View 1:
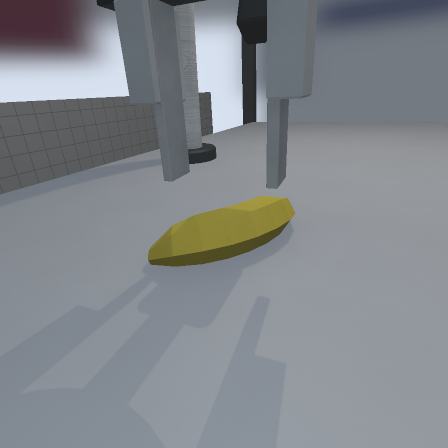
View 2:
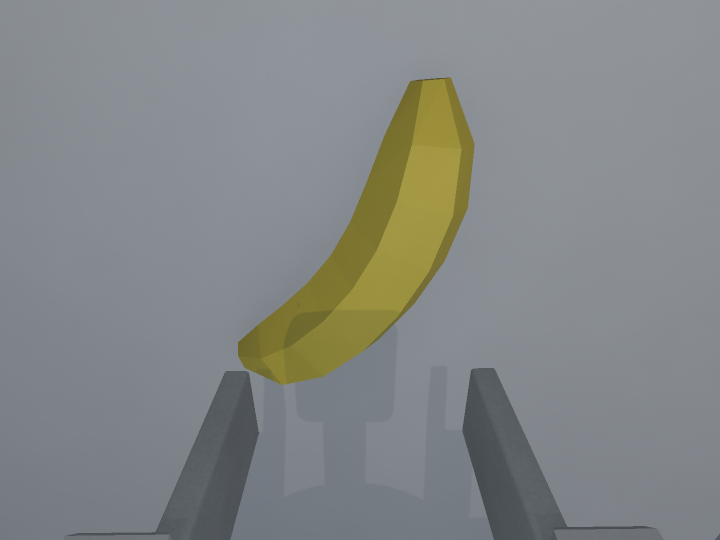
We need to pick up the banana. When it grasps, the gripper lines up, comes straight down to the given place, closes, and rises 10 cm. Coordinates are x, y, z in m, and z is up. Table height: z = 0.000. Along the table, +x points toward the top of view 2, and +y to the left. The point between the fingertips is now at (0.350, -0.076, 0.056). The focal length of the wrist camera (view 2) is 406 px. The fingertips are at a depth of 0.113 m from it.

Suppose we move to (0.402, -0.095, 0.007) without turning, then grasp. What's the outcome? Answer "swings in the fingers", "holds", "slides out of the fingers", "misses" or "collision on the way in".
holds

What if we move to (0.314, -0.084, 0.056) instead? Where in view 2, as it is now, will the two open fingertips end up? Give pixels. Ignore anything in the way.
(292, 487) and (477, 485)

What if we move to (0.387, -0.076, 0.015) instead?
(269, 227) and (449, 225)

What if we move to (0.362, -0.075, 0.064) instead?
(238, 393) and (476, 390)

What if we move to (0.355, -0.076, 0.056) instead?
(252, 389) and (468, 387)

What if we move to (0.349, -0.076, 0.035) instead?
(269, 359) and (450, 357)

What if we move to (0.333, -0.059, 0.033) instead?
(225, 393) and (396, 391)

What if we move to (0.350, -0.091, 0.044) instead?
(313, 375) and (507, 373)

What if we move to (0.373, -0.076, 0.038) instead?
(258, 299) and (460, 297)
